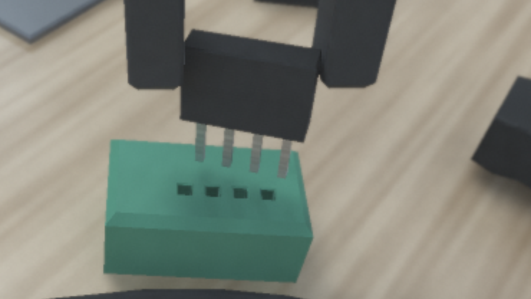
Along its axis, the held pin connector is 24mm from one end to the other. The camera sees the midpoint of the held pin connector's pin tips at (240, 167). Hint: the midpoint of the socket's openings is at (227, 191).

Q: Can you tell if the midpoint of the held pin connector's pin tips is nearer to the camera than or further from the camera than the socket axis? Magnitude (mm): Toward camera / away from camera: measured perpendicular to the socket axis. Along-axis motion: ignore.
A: Further, 4 mm

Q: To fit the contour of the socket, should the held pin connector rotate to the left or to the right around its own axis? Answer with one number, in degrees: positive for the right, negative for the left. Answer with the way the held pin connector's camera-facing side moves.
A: 18

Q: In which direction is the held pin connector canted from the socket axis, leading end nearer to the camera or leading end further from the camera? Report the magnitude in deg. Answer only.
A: Nearer, 3°

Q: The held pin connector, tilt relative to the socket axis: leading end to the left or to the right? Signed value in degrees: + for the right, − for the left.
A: 6

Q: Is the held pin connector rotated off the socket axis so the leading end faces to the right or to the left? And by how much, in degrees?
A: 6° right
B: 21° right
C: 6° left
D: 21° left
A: A

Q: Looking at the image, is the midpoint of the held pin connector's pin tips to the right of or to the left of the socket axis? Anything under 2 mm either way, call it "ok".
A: ok

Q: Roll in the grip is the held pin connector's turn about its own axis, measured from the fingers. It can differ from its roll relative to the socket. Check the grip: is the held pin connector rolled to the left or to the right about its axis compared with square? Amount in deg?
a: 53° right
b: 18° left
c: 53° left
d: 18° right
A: b
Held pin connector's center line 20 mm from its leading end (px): (249, 68)
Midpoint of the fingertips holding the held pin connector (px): (248, 73)
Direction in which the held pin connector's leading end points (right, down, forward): [0.00, 0.67, 0.74]
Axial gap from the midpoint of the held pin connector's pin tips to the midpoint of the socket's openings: 3 mm
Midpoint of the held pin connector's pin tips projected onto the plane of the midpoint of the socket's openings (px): (237, 179)
